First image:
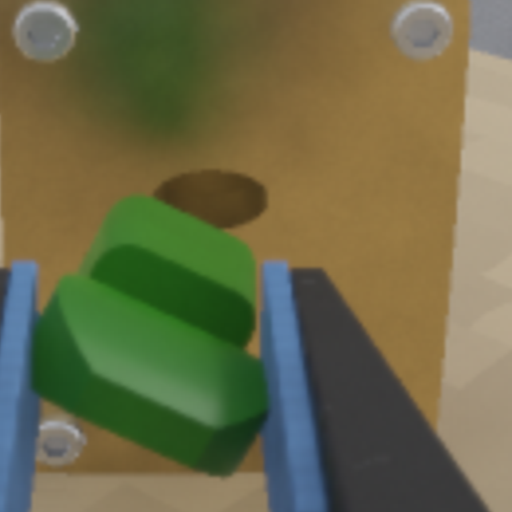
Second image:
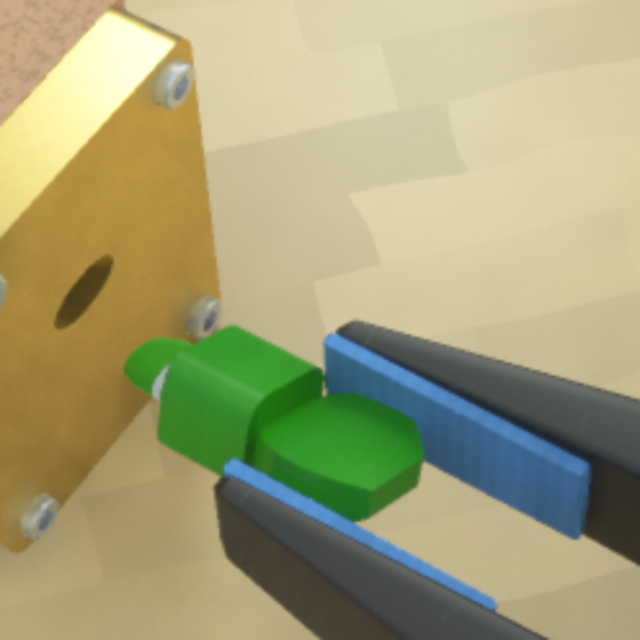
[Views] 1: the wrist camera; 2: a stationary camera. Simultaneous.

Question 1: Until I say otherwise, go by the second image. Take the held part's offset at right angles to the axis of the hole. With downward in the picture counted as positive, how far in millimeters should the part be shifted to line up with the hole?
-4 mm

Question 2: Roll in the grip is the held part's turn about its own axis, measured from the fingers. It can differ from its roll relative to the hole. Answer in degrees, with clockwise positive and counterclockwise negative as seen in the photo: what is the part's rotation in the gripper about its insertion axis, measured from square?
+26°

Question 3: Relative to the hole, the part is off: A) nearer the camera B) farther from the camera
A

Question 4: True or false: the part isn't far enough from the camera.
True

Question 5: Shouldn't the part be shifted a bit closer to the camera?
No

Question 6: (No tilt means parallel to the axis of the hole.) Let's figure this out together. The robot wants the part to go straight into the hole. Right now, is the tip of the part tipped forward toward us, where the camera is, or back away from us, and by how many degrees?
Back away from us, 8 degrees.

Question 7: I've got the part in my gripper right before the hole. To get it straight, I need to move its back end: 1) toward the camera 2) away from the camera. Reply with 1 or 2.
2

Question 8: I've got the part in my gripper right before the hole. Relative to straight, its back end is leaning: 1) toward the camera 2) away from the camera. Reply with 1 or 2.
1

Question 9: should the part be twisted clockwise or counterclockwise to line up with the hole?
counterclockwise

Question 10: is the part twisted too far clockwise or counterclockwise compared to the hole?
clockwise

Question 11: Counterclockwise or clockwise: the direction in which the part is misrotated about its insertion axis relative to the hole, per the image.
clockwise
